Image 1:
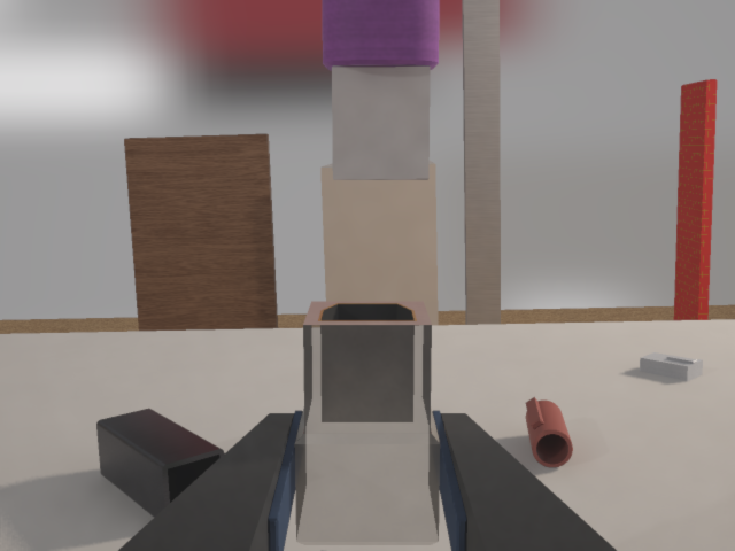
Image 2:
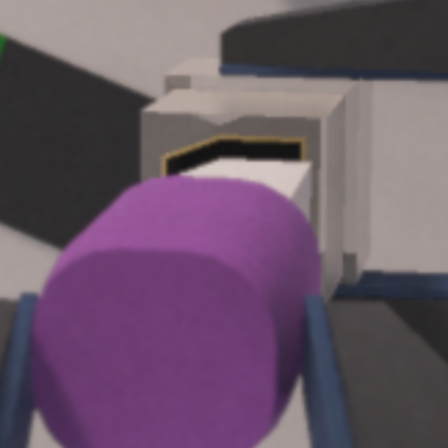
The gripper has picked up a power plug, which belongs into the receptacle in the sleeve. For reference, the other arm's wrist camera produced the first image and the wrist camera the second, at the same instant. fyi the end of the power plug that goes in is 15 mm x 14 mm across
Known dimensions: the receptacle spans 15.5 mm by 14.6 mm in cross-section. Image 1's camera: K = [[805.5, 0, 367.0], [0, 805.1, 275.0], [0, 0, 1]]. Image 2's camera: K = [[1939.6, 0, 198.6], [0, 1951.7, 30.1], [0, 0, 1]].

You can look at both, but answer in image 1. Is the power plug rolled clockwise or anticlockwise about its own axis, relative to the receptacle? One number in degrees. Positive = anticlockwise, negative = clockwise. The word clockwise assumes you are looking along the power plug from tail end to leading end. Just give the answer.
-0.3
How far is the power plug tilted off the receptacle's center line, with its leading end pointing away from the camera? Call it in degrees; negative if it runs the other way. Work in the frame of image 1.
1.2
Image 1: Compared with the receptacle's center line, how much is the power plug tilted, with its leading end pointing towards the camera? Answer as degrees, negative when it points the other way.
-1.2
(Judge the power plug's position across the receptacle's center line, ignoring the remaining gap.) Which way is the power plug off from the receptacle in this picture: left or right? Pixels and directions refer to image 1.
right
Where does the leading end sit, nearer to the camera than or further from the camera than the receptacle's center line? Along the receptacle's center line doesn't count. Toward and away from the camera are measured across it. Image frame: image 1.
Nearer
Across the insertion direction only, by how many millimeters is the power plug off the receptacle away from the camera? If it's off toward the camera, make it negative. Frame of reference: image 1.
-4.1 mm
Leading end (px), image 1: (380, 177)
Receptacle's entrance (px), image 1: (367, 312)
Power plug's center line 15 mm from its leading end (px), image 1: (380, 84)
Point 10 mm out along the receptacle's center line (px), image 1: (367, 255)
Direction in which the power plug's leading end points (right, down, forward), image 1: [0.00, 0.98, 0.18]
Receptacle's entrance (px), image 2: (232, 211)
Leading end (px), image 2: (235, 238)
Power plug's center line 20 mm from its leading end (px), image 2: (202, 288)
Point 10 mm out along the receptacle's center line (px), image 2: (216, 230)
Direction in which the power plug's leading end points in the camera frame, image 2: [0.16, -0.10, 0.98]
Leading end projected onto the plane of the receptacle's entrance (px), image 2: (270, 193)
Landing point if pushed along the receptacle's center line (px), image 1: (380, 317)
